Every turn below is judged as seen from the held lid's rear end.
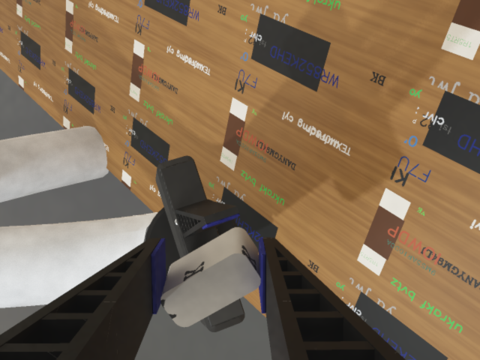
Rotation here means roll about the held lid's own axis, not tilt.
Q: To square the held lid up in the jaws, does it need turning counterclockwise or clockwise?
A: clockwise
